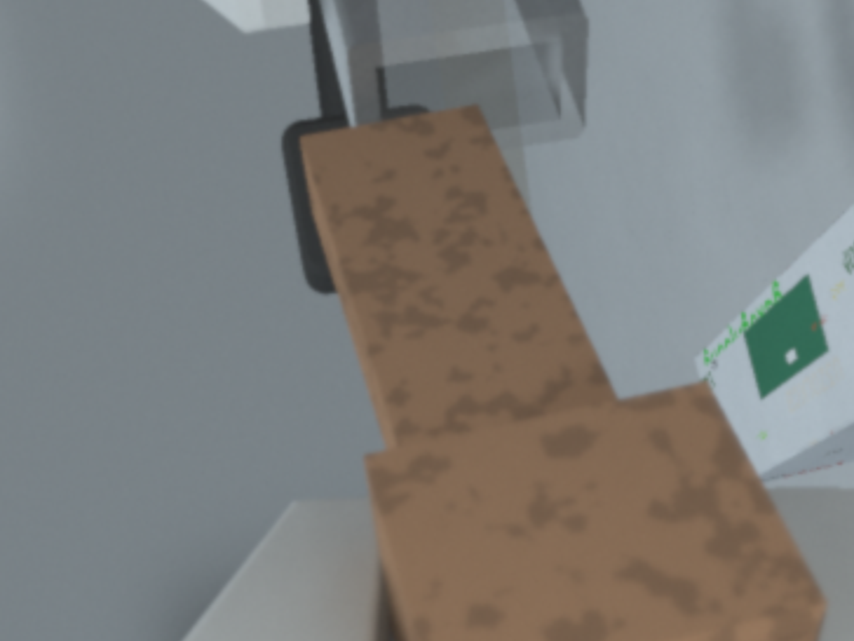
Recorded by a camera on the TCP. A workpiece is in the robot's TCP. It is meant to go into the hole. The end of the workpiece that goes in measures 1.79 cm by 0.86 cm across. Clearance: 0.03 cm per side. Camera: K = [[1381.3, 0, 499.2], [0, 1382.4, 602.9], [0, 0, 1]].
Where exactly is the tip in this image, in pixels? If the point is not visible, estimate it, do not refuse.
(393, 158)
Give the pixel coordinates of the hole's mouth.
(471, 94)
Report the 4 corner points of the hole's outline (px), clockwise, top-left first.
(375, 67), (562, 39), (560, 119), (383, 146)
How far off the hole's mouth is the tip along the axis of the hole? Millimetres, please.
2.7 mm
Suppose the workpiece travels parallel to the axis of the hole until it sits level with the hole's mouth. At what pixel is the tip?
(389, 141)
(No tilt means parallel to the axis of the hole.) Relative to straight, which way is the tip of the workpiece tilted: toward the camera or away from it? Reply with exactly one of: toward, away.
away
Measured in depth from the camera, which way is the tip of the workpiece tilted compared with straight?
Away from the camera
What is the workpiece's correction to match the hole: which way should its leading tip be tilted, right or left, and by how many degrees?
Right, 4 degrees
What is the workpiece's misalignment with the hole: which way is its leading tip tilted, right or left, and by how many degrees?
Left, 4 degrees
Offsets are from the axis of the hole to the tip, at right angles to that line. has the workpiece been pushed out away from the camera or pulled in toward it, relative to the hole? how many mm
pushed out away from the camera, 2.4 mm
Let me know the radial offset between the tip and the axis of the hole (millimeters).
9.6 mm
